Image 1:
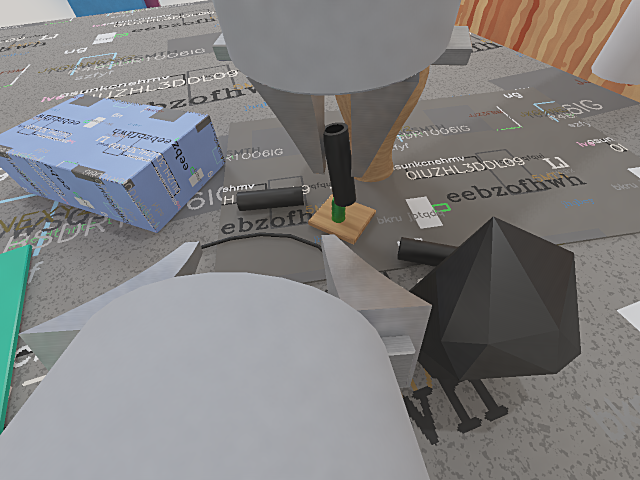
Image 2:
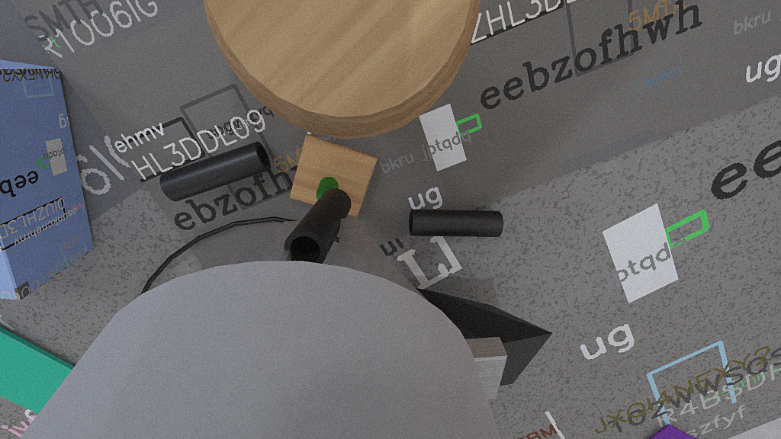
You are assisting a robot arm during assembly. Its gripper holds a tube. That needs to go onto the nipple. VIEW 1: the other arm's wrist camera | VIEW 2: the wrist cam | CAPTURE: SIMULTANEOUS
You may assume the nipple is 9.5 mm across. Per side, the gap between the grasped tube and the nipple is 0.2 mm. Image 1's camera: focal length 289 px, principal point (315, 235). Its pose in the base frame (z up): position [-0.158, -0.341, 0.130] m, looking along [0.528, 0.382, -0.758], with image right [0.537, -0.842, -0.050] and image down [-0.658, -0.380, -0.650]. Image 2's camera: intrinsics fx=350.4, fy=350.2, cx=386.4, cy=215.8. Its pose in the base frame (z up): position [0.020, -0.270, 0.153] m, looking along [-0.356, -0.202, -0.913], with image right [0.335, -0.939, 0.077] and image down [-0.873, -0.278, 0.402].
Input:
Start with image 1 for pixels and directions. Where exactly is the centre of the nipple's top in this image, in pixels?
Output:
(338, 198)
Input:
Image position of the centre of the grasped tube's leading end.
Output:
(345, 200)
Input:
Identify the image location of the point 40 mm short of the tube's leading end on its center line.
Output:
(336, 140)
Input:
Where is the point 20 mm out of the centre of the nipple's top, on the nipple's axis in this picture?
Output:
(338, 173)
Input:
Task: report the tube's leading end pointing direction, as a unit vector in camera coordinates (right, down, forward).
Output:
[0.19, 0.70, 0.69]
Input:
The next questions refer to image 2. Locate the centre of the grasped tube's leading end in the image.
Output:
(335, 203)
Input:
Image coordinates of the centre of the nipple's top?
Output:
(325, 198)
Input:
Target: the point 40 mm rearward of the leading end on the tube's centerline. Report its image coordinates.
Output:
(311, 241)
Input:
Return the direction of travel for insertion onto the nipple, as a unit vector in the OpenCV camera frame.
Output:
[-0.08, -0.40, 0.91]
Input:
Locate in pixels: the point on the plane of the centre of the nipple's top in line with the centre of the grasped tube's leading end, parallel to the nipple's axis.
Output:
(336, 202)
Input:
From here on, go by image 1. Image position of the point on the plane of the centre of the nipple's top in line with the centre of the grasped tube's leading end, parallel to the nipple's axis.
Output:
(345, 201)
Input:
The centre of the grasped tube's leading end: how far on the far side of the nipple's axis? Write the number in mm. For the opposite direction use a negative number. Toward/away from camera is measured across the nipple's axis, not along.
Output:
-2.5
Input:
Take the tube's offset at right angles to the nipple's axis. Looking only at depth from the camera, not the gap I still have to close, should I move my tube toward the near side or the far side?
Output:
Toward the far side.
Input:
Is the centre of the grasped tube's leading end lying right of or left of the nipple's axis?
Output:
Right
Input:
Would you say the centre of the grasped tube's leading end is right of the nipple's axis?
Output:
Yes
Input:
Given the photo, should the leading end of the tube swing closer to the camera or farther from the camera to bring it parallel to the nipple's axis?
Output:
Farther
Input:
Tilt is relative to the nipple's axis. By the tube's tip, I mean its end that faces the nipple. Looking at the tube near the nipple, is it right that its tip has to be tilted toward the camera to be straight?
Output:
No
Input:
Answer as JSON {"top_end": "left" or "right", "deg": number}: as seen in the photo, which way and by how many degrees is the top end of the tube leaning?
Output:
{"top_end": "left", "deg": 8}
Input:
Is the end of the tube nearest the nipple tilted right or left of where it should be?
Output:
right
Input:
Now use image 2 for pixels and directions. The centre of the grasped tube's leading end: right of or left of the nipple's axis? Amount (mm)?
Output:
Right, 4.7 mm
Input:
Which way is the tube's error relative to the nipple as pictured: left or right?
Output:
Right
